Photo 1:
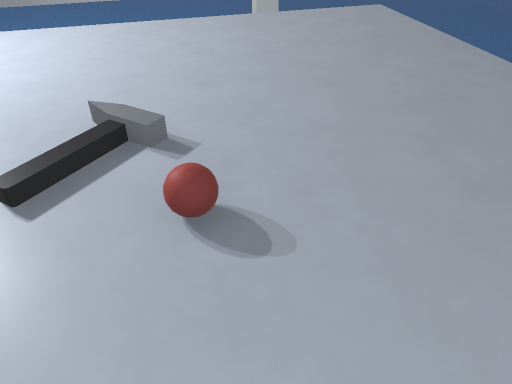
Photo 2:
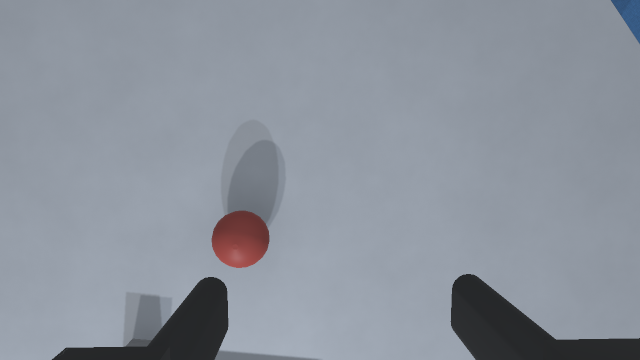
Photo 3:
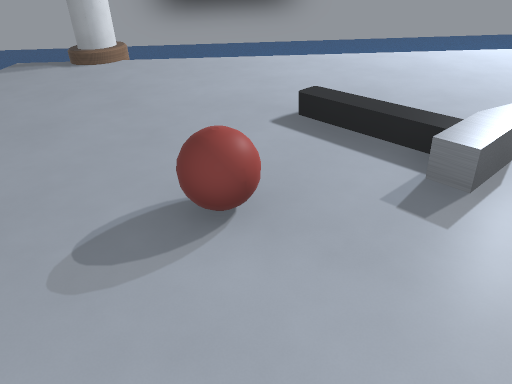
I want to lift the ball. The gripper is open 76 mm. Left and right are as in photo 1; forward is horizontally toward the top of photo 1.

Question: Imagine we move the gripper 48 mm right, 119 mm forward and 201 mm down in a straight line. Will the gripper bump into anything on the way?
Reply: Yes
